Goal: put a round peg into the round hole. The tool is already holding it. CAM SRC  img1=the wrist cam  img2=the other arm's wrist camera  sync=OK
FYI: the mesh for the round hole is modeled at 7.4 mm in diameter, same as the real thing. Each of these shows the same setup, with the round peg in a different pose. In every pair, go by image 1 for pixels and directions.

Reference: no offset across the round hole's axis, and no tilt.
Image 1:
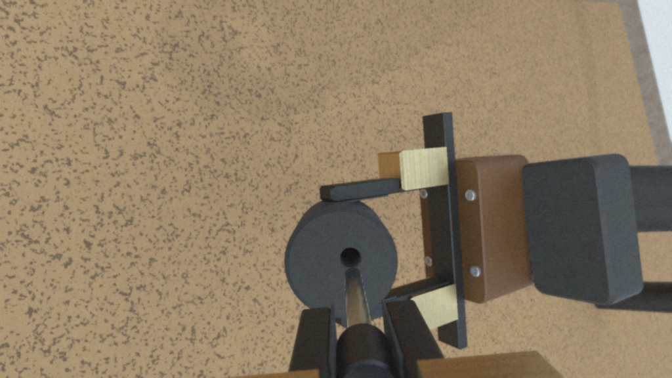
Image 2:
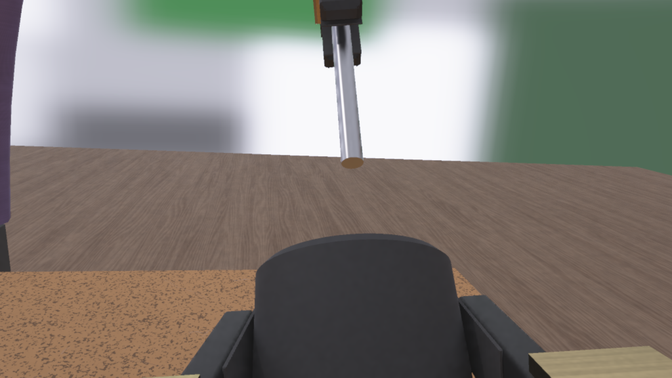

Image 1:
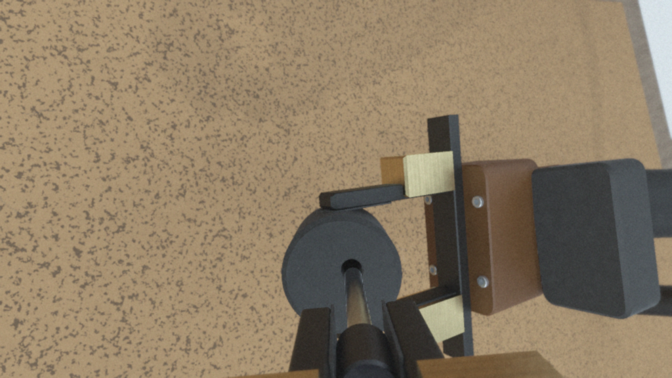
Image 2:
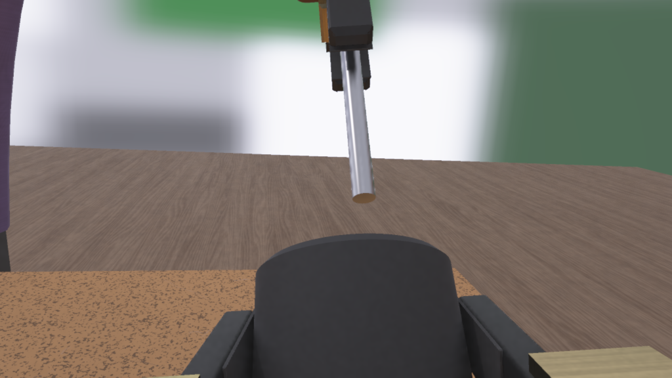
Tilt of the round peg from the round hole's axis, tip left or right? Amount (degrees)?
0°

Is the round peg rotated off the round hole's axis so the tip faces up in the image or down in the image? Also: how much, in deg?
0°

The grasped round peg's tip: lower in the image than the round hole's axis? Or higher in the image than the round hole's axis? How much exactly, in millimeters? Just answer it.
2 mm higher

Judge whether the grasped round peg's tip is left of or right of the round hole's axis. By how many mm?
0 mm
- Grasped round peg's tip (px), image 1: [352, 276]

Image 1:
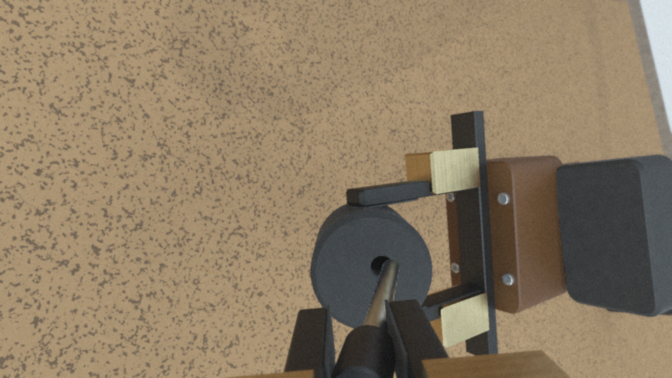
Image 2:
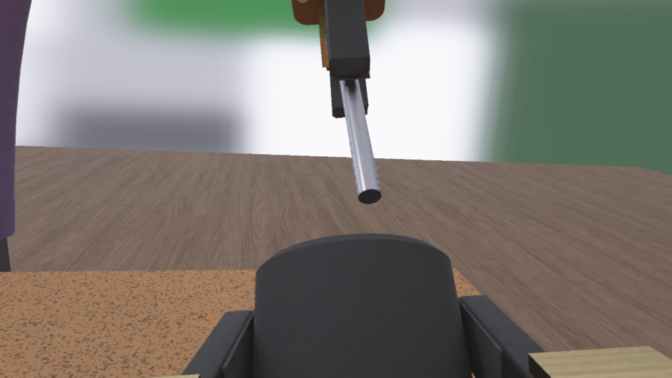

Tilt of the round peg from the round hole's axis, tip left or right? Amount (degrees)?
11° right

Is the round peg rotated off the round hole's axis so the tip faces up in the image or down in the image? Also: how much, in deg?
3° up

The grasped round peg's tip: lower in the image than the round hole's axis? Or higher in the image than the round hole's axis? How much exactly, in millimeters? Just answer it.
3 mm higher

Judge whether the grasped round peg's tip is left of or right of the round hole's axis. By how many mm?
1 mm right
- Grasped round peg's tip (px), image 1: [390, 268]

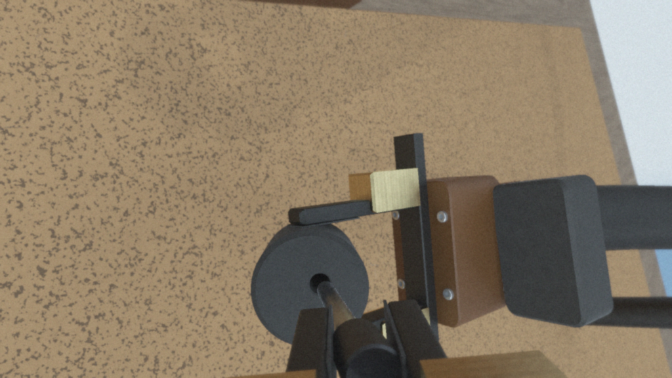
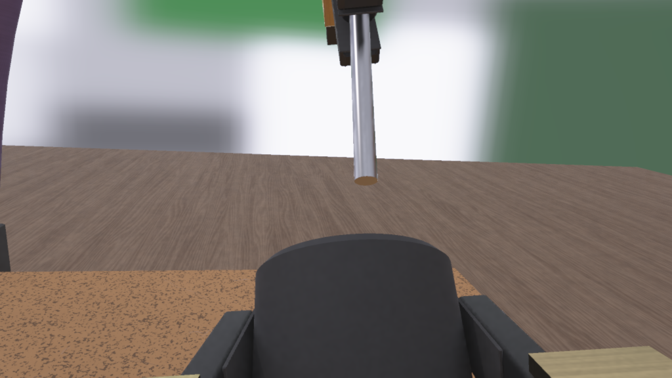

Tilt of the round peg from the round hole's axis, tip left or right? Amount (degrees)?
5° left

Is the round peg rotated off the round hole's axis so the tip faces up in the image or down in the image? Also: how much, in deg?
3° down

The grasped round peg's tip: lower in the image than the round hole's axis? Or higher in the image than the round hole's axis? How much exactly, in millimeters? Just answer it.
3 mm higher

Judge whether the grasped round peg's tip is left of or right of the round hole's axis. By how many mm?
1 mm right
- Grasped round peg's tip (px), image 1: [325, 289]

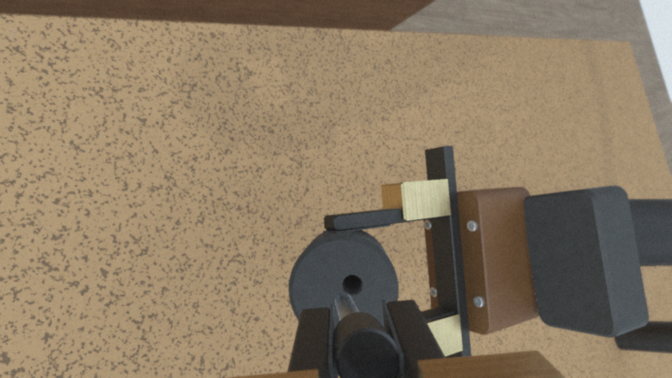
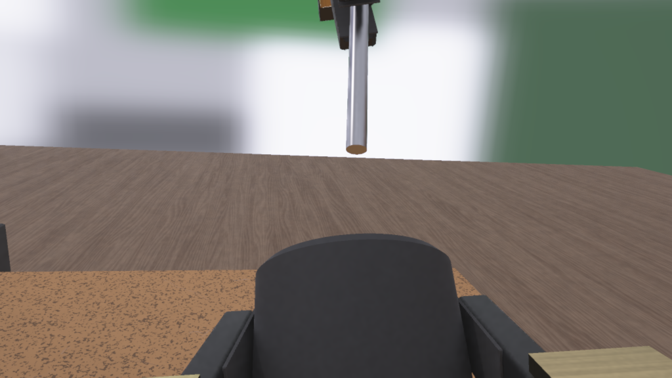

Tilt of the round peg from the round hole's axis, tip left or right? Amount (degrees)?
5° left

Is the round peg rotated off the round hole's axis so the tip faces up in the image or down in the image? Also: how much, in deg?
6° down

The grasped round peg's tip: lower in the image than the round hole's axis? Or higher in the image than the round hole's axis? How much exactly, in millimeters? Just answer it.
1 mm higher

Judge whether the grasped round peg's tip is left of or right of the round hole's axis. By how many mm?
3 mm left
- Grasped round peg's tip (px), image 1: [343, 301]
